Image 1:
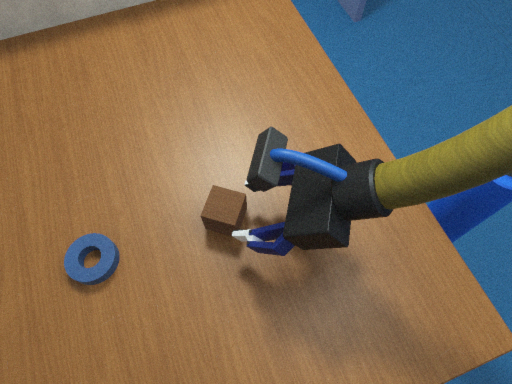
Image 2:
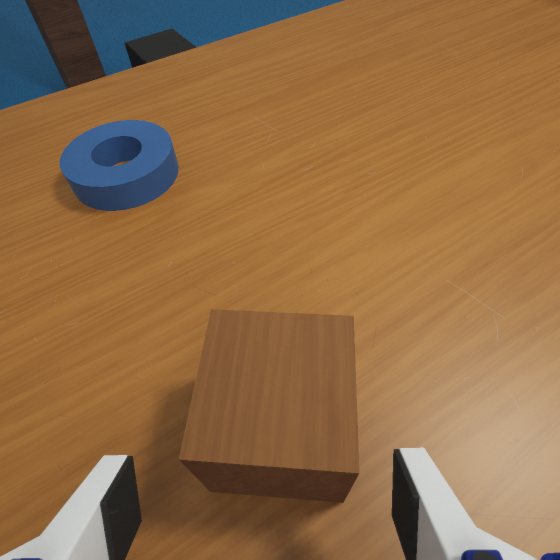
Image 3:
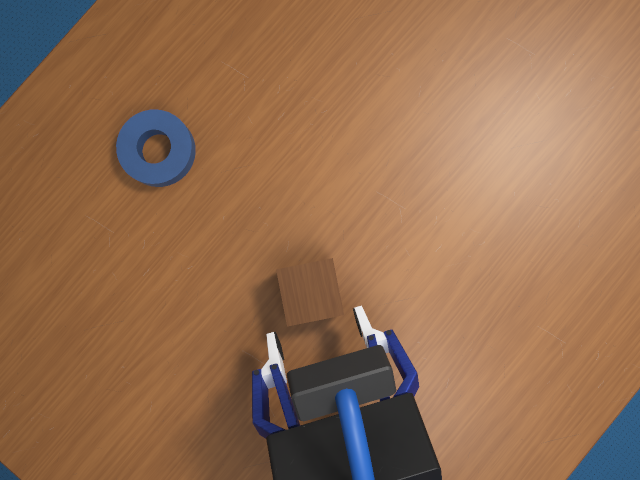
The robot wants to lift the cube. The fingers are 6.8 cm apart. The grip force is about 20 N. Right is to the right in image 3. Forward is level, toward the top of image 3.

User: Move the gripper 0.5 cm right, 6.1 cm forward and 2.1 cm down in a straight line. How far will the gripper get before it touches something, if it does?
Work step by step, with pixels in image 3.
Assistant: Path of the gripper's tip: (316, 326) to (321, 256)
Height above the table: 5.1 cm to 3.0 cm
After 2.9 cm, a finger hits the cube at (287, 326).
Answer: About 2.9 cm
